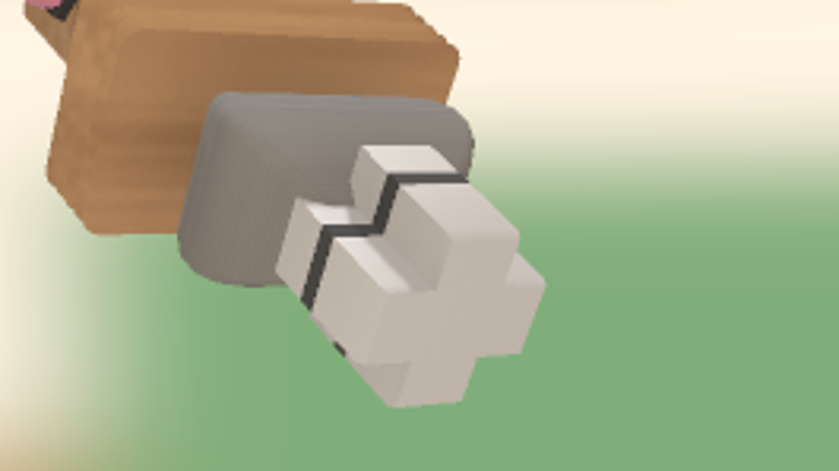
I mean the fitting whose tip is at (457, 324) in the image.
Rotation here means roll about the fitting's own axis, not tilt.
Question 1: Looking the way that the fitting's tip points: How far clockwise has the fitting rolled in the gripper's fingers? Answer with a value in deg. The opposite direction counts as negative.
20.6
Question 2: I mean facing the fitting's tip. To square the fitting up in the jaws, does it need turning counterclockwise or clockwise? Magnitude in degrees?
Clockwise, 20.6°
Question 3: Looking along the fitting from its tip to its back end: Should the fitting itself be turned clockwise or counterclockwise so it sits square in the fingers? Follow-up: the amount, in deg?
Clockwise, 20.6°
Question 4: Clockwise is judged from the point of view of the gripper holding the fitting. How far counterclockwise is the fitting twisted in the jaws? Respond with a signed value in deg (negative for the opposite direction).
-20.6
